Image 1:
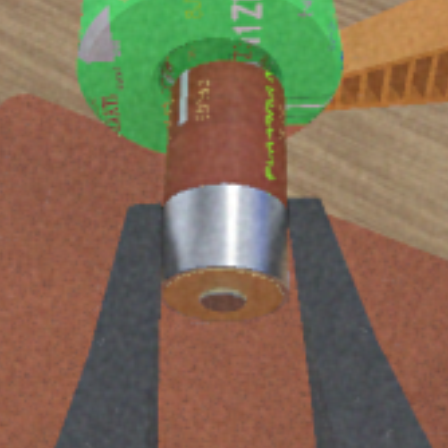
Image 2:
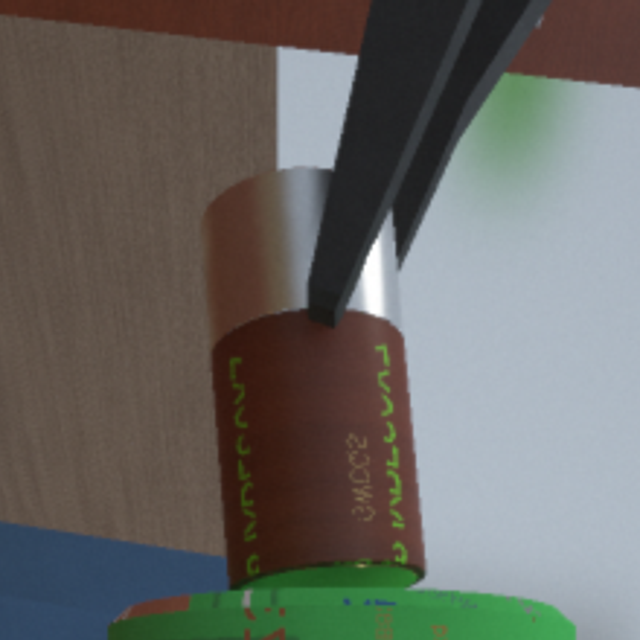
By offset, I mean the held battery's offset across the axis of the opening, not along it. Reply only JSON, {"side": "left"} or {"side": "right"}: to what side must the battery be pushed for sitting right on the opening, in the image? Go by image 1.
{"side": "left"}
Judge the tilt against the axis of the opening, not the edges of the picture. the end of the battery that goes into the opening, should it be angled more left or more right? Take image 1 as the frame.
left
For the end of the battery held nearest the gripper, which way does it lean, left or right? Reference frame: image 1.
left
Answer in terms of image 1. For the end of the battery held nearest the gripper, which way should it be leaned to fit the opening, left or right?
right
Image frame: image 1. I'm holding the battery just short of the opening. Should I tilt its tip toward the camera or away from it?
Away from the camera.
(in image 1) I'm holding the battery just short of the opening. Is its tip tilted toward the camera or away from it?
Toward the camera.
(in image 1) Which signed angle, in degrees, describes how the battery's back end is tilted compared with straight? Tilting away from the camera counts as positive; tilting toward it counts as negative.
+5°
